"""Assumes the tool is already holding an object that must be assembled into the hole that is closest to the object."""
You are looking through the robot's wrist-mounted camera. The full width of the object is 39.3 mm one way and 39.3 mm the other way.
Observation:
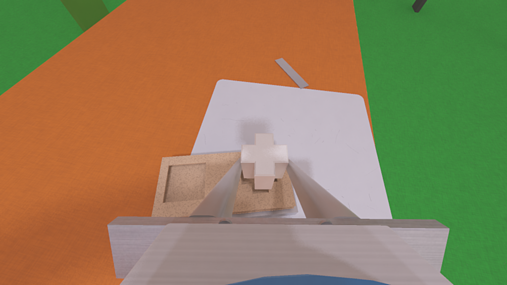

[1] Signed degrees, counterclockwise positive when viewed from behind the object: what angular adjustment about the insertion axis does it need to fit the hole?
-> +6
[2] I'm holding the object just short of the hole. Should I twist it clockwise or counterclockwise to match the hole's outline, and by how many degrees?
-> Counterclockwise, 6 degrees.
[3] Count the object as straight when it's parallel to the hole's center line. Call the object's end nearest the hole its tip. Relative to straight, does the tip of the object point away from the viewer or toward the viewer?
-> away
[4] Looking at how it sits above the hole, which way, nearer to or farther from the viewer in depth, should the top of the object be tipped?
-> Away from the viewer
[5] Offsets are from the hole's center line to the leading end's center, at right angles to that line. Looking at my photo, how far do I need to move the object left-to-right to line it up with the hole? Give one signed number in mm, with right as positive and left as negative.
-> -4 mm
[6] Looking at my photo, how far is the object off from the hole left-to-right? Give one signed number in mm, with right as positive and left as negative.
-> +4 mm
